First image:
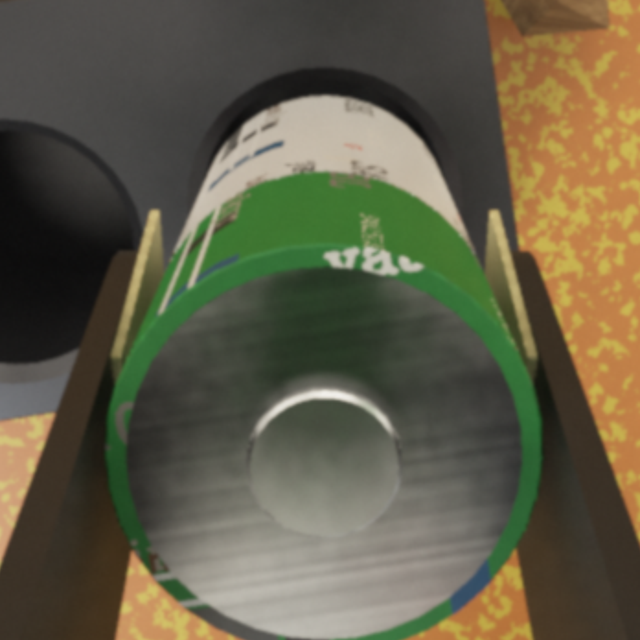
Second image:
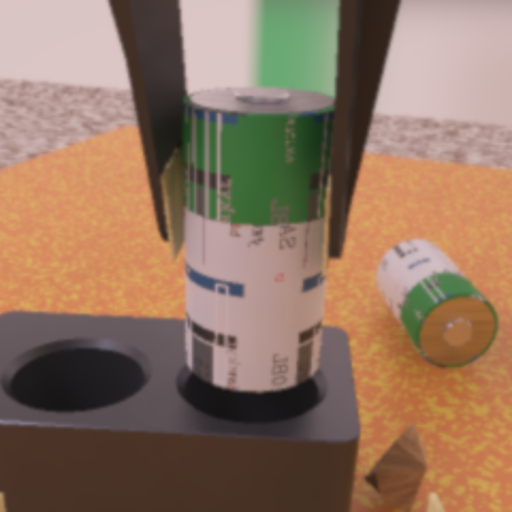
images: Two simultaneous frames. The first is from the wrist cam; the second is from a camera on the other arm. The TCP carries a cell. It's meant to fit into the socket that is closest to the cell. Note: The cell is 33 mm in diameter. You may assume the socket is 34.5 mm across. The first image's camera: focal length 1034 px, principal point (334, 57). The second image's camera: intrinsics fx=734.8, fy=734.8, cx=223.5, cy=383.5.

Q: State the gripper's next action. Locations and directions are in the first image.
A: It's lined up and straight, so slide it straight in.

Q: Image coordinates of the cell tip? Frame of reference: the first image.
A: (324, 217)

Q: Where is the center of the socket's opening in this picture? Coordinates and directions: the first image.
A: (324, 203)

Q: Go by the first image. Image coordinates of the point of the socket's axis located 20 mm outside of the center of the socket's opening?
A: (324, 250)

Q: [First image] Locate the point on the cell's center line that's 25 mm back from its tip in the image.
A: (324, 285)

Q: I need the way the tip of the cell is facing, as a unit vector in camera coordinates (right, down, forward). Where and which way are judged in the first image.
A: [-0.01, -0.14, 0.99]

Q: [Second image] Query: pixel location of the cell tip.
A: (252, 358)

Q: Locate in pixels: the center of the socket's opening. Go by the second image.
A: (251, 381)

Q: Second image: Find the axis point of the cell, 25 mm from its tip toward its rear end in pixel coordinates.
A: (256, 263)

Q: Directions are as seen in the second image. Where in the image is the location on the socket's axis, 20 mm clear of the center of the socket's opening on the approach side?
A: (254, 309)

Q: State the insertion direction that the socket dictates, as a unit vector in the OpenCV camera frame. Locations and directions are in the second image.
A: [-0.01, 0.86, 0.51]

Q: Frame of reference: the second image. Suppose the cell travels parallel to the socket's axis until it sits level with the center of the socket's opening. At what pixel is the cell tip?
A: (251, 381)

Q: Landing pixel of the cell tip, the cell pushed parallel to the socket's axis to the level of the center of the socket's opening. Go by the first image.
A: (324, 203)

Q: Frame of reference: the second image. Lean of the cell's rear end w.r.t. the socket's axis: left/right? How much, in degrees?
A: 0°
